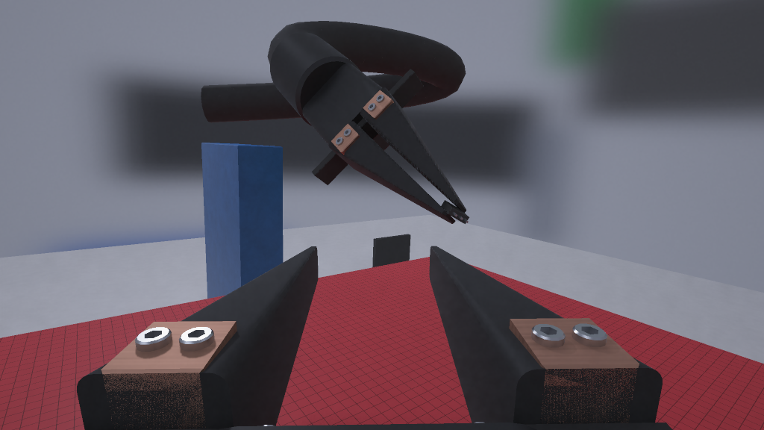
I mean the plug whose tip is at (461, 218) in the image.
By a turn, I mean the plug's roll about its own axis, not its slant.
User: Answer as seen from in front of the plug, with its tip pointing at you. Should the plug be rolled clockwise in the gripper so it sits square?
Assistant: yes

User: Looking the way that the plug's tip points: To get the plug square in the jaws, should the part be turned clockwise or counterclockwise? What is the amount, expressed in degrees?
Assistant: 14° counterclockwise

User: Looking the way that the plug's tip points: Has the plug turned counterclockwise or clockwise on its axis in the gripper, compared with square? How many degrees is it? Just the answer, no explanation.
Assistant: 14° clockwise

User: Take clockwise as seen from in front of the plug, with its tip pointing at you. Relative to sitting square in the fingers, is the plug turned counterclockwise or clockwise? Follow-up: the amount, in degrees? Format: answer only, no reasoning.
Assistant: 14° counterclockwise
